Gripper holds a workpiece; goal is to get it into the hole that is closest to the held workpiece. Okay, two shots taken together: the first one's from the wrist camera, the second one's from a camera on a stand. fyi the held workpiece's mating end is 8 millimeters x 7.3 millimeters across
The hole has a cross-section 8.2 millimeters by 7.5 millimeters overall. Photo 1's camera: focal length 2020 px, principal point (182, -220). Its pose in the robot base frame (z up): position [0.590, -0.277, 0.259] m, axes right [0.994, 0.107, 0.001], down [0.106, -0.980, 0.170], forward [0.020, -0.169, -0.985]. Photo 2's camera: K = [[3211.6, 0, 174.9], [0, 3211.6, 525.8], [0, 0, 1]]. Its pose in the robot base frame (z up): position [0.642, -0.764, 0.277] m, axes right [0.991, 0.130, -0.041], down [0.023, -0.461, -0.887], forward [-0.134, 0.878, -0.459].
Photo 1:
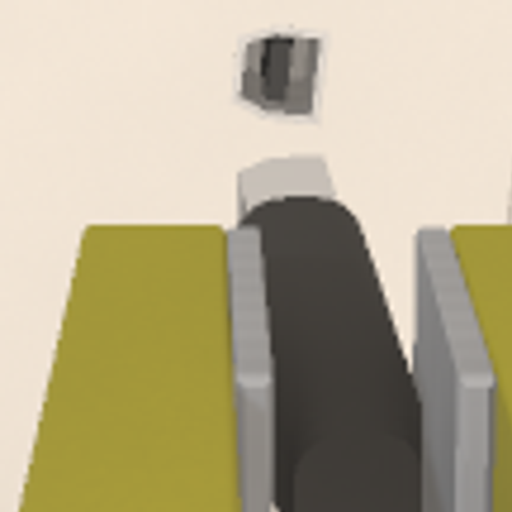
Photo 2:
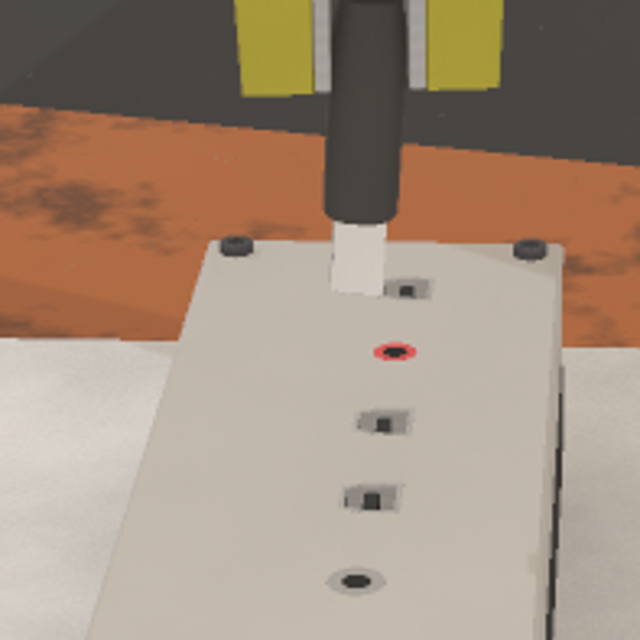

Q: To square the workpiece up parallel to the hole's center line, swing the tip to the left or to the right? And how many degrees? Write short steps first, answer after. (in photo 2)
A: Tip at (355, 283)
30 mm back along its center line: (366, 90)
If it were straight, that would be at (352, 85)
The difference has a component of 14.1 px to the right
At about 7.2 px/mm, that's 14.1 / 7.2 = 2.0 mm
Its rear end leans asin(2.0 / 30) = 4° that way, so its tip points to the left
=> right, 4 degrees
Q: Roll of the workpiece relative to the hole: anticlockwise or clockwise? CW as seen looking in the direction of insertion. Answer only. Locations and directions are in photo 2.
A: anticlockwise
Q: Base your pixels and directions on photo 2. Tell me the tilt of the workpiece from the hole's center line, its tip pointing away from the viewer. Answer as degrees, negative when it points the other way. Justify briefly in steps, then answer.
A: Tip at (355, 283)
30 mm back along its center line: (366, 90)
If it were straight, that would be at (352, 85)
The difference has a component of 4.4 px toward the viewer
At about 2.44 px/mm, that's 4.4 / 2.44 = 1.8 mm
Its rear end leans asin(1.8 / 30) = 3° that way, so its tip points away from the viewer
=> +3
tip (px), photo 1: (279, 199)
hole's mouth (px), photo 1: (279, 73)
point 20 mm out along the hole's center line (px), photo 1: (290, 141)
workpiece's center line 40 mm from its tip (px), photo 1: (347, 461)
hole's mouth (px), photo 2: (370, 497)
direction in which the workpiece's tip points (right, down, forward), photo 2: [-0.02, 0.86, 0.52]
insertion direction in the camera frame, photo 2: [0.04, 0.89, 0.46]
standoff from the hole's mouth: 34.5 mm
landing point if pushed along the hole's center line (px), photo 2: (359, 497)
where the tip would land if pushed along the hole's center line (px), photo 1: (263, 72)
